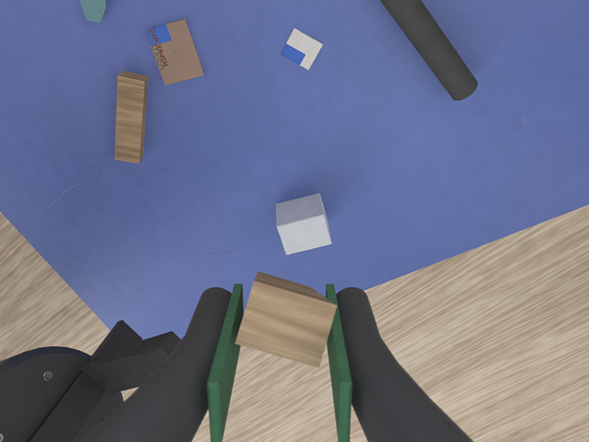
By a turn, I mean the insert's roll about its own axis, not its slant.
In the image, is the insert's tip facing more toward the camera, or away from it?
away
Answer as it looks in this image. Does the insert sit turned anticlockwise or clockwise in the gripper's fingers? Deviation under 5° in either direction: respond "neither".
clockwise
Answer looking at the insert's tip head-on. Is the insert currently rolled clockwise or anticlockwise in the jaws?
anticlockwise
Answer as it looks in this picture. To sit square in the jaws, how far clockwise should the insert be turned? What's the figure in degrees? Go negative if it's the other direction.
-17
